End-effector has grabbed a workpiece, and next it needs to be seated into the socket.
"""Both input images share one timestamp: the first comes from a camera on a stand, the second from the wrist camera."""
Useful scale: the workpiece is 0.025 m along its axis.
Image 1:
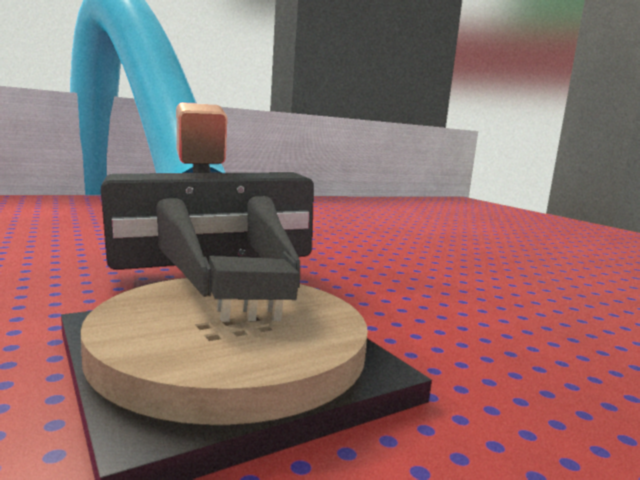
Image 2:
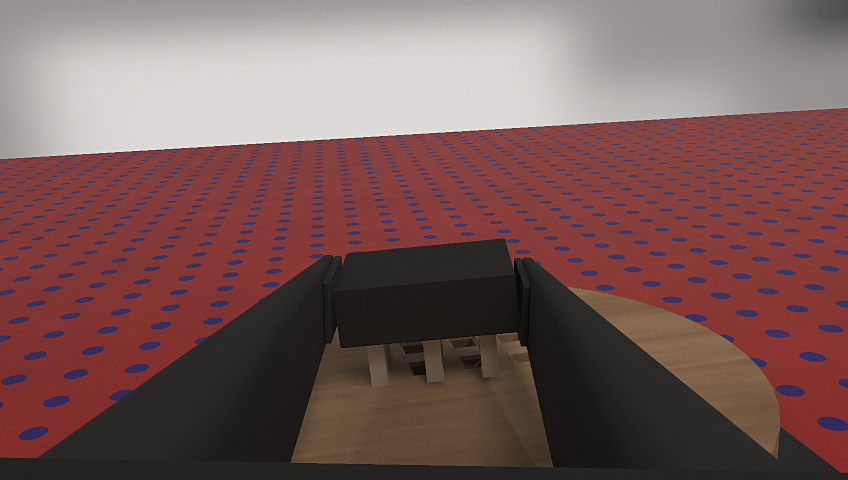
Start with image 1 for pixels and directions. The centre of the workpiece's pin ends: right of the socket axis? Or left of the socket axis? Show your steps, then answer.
Lower end at (248, 315), socket at (235, 327)
Gap along the axis ≈ 1.1 mm
Pushed straight in, it lands at (248, 317)
Its miss has a component of 12.6 px right
Scale that way ≈ 2.21 px/mm
Offset = 12.6 / 2.21 = 5.7 mm
Final answer: right
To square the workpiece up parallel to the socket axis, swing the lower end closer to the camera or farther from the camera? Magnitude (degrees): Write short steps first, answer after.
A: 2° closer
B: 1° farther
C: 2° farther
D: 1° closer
If it were straight, the workpiece would be seen about 68° from end-on
It's seen about 70° from end-on
Its top leans 70 - 68 = 2° farther from the camera, so its lower end points closer to the camera
Final answer: C
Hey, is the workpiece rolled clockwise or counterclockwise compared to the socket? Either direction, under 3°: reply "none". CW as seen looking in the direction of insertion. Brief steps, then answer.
Across its lower end, its midline runs from (218, 315) to (276, 314)
Matched to the socket, that would run from (220, 317) to (274, 312)
So it's rolled about 12° clockwise
Final answer: clockwise
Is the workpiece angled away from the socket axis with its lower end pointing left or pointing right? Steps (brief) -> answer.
Lower end at (248, 315)
20 mm back along its center line: (252, 274)
If it were straight, that would be at (250, 274)
The difference has a component of 2.5 px right
At about 2.19 px/mm, that's 2.5 / 2.19 = 1.1 mm
Its top leans asin(1.1 / 20) = 3° that way, so its lower end points left
Final answer: left
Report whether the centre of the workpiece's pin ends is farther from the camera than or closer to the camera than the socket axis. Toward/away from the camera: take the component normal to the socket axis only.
farther
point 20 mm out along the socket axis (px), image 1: (236, 284)
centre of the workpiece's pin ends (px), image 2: (435, 365)
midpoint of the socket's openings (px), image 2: (469, 351)
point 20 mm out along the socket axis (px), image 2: (467, 271)
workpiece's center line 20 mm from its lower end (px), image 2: (426, 282)
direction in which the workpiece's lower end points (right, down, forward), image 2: [0.11, 0.95, 0.28]
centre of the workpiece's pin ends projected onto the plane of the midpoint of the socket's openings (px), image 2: (435, 370)
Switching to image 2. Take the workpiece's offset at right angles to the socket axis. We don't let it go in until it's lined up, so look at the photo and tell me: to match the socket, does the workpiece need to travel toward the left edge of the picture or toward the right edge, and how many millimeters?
Toward the right edge, 7.9 mm
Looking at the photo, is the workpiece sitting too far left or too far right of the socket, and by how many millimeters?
Too far left, 7.9 mm
